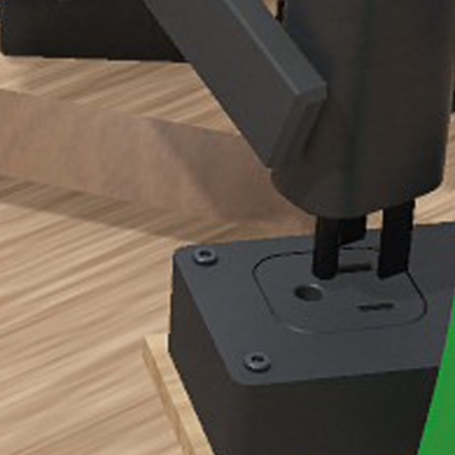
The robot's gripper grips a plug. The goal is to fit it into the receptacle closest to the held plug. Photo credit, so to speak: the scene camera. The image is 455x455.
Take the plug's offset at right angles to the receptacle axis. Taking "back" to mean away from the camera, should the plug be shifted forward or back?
forward
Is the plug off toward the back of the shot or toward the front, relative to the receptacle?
Toward the back
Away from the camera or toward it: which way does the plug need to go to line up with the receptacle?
toward
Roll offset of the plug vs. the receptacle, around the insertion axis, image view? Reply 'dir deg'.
ccw 20.1
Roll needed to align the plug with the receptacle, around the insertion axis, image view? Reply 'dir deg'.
cw 20.1
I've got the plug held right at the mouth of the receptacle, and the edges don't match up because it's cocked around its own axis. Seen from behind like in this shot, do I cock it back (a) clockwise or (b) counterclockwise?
a
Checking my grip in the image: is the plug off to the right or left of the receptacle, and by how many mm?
Right, 1.4 mm
